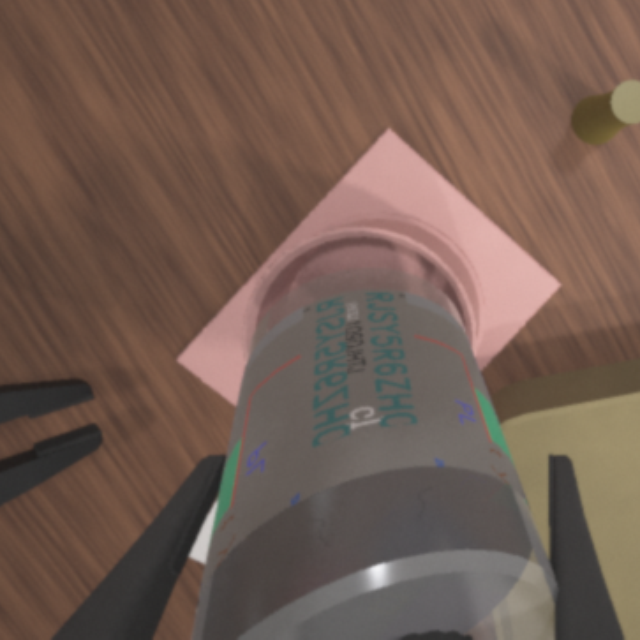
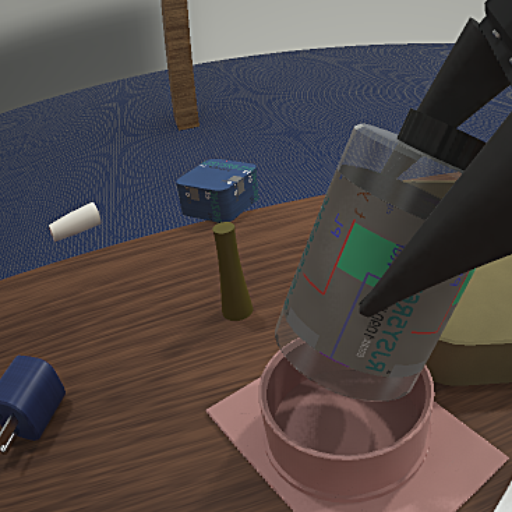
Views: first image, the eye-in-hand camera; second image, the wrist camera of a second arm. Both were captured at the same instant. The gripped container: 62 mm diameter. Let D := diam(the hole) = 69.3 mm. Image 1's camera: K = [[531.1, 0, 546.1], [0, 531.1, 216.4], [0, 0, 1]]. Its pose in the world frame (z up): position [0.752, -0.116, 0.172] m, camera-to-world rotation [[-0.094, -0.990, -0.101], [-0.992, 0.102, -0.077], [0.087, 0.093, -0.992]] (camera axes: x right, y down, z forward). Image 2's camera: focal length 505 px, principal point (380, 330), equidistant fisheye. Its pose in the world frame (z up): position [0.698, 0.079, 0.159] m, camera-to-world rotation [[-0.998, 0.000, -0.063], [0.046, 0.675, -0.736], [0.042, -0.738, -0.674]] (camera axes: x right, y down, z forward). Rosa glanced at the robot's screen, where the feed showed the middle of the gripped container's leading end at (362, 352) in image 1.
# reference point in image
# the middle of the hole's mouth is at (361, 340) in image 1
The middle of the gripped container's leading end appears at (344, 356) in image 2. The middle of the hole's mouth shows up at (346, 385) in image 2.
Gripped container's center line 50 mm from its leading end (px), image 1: (375, 492)
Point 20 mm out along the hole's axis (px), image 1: (343, 363)
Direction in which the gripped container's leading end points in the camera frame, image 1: [-0.35, -0.42, 0.84]
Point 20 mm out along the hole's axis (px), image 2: (345, 352)
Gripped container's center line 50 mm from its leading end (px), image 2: (393, 249)
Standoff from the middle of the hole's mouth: 13.8 mm
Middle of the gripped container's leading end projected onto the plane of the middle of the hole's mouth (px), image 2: (345, 378)
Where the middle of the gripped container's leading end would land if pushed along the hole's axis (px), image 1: (373, 337)
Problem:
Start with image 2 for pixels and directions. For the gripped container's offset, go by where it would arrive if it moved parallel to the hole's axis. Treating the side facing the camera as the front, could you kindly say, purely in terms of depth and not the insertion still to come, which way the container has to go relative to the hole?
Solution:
Toward the front
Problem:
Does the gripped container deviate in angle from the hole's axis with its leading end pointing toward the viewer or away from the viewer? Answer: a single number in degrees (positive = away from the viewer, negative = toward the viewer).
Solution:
-14
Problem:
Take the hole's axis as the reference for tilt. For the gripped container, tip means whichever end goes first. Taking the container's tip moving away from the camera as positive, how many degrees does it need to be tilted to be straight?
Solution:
14°
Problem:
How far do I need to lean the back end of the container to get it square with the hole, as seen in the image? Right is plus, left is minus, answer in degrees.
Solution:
-22°
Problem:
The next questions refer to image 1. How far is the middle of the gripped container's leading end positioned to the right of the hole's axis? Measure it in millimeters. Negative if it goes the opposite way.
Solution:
+4.0
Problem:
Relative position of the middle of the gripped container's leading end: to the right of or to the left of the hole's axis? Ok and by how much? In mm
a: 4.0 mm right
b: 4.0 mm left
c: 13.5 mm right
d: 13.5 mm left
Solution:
a
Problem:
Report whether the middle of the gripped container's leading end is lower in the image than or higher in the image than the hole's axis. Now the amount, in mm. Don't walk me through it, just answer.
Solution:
Higher, 0.9 mm
